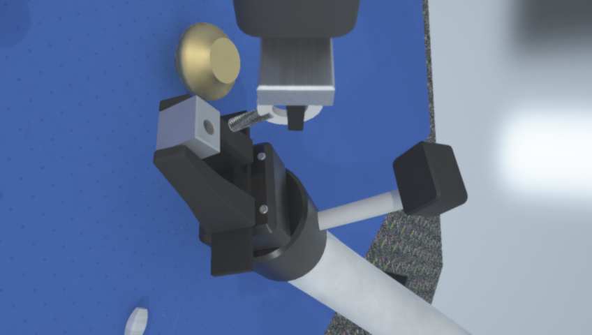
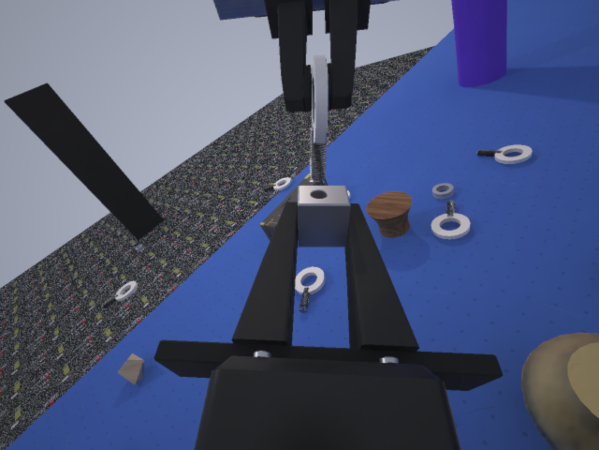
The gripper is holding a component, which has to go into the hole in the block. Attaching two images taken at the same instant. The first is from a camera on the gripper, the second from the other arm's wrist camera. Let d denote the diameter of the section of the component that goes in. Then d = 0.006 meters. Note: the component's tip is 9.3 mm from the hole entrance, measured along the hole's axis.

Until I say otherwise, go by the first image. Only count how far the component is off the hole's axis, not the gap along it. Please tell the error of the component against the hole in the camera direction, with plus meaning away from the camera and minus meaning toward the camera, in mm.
+2.4 mm

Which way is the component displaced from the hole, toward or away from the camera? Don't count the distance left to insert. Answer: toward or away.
away
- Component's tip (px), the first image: x=232, y=125
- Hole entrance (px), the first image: x=209, y=126
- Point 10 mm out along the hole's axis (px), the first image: x=228, y=119
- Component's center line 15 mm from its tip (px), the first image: x=261, y=114
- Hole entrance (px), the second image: x=319, y=194
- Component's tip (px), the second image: x=317, y=178
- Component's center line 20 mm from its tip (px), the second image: x=318, y=126
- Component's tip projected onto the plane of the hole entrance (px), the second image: x=317, y=198
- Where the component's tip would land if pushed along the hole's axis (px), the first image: x=215, y=132

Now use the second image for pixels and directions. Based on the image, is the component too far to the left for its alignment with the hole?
Yes
